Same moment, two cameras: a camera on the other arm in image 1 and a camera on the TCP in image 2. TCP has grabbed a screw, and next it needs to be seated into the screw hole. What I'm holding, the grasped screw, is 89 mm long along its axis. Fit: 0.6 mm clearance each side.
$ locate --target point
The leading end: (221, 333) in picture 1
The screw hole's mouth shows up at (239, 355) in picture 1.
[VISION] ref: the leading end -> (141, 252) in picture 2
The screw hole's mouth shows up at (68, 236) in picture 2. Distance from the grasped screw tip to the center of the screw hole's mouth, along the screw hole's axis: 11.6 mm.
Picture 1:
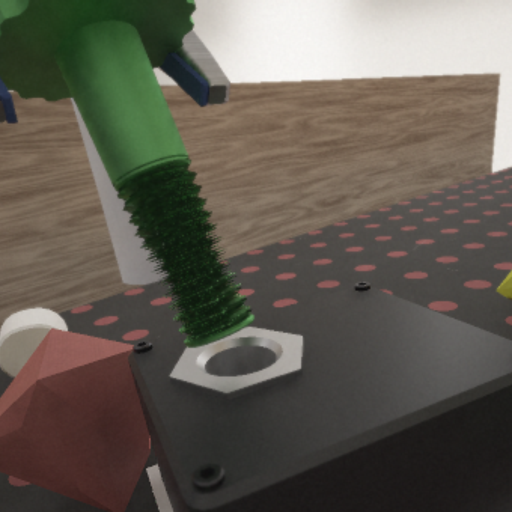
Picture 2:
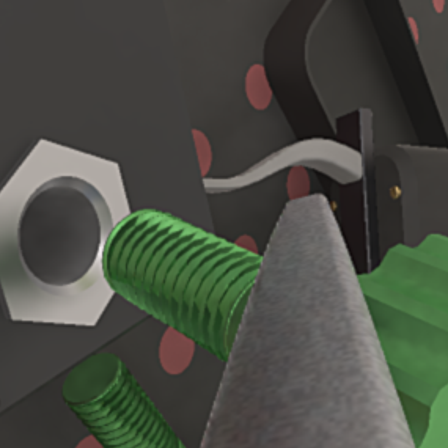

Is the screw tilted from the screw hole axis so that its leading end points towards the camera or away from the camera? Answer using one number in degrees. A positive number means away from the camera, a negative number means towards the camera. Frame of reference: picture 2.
12
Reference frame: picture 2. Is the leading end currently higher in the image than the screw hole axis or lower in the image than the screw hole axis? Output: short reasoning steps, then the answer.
Leading end at (141, 252), screw hole at (68, 236)
Gap along the axis ≈ 11.6 mm
Pushed straight in, it lands at (103, 250)
Its miss has a component of 12.4 px down in the image
Scale that way ≈ 4.65 px/mm
Offset = 12.4 / 4.65 = 2.7 mm
Answer: lower
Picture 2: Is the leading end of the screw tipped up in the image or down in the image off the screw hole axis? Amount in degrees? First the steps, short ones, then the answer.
Leading end at (141, 252)
50 mm back along its center line: (301, 340)
If it were straight, that would be at (348, 263)
The difference has a component of 76.3 px down in the image
At about 5.92 px/mm, that's 76.3 / 5.92 = 12.9 mm
Its tail end leans asin(12.9 / 50) = 15° that way, so its leading end points up in the image
Answer: up, 15 deg
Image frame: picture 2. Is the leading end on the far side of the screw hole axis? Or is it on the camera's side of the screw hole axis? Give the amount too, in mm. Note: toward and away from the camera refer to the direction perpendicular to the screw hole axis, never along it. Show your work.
Picture 2: leading end at (141, 252), screw hole at (68, 236)
Picture 1: leading end at (221, 333), screw hole at (239, 355)
Let g be the gap along the axis, d the offset away from picture 2's camera, and s the offset downward in picture 2
s ≈ 2.7 mm
In picture 2 it looks 15.0 mm out along the axis: 0.64 g + 0.77 d - 0.01 s = 15.0
In picture 1 it looks 6.4 mm out along the axis: 0.9 g - 0.43 d + 0.05 s = 6.4
Solving: g = 11.7 mm, d = 9.8 mm
Answer: far side, 9.8 mm
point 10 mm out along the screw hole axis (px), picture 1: (234, 323)
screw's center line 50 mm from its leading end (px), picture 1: (137, 140)
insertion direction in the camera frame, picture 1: [0.12, 0.90, 0.42]
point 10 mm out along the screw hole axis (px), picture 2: (101, 237)
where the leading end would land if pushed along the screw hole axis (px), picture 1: (228, 372)
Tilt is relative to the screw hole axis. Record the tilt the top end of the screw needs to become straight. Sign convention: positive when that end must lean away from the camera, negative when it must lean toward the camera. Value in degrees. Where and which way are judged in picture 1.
-14°
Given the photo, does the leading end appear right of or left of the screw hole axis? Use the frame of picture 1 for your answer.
left
